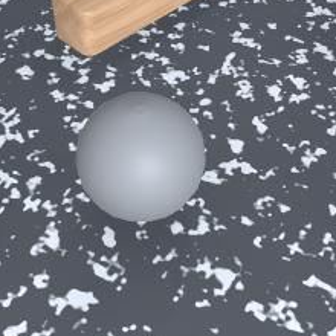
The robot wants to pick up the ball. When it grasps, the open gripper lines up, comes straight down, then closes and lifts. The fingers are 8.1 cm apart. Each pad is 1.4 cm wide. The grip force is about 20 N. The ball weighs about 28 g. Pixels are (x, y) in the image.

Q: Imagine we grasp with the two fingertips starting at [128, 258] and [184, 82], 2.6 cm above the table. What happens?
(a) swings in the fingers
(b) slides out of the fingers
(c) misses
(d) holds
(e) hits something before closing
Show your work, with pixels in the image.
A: Way in: clear.
The fingers overlap it by 1.9 cm from their tips.
Width at the pads: 4.3 cm
Once gripped, the pads press on it about 10° from head-on.
Weight: about 28 g
Center of mass: [140, 157], 0.8 cm horizontally from the middle of where it's gripped
The pads can hold that.
Answer: d
